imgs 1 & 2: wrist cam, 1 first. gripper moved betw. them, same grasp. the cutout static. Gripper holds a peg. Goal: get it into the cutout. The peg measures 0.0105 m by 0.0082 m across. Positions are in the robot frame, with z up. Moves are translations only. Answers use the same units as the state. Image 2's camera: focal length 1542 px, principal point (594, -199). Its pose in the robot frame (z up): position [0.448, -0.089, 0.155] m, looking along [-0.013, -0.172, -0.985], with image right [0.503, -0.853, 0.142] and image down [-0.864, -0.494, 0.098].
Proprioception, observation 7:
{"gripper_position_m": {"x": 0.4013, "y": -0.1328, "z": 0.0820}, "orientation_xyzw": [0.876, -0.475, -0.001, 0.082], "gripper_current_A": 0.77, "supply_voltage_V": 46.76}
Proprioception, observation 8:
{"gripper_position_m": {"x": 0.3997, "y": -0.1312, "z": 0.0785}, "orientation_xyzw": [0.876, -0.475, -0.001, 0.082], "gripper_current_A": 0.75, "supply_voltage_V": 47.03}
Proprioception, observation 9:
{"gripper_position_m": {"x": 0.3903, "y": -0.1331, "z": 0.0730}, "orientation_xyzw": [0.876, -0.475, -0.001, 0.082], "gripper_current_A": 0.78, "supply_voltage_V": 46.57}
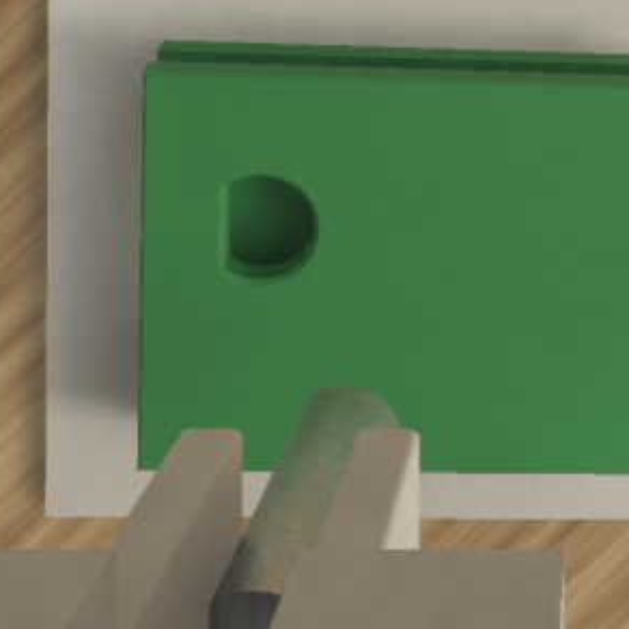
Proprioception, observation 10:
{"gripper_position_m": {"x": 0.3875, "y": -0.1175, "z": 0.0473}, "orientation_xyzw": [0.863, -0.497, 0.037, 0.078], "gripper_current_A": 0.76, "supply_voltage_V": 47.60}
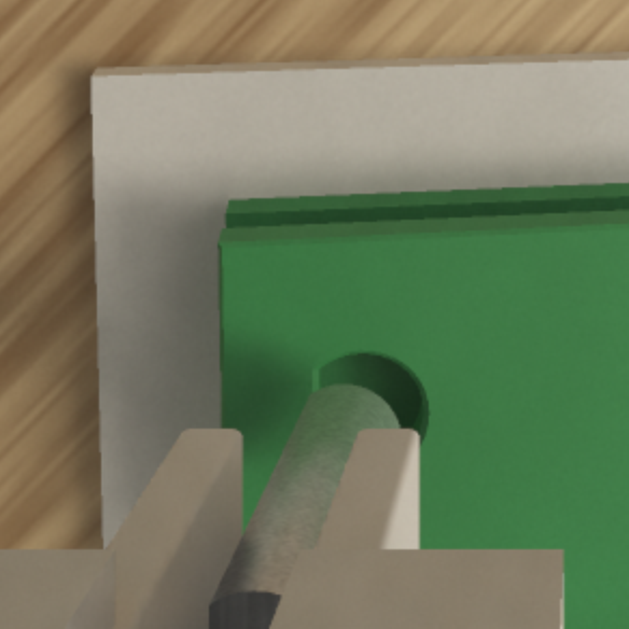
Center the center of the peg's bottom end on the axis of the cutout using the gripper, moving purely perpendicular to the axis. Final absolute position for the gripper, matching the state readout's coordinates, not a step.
{"x": 0.3871, "y": -0.1193, "z": 0.0473}
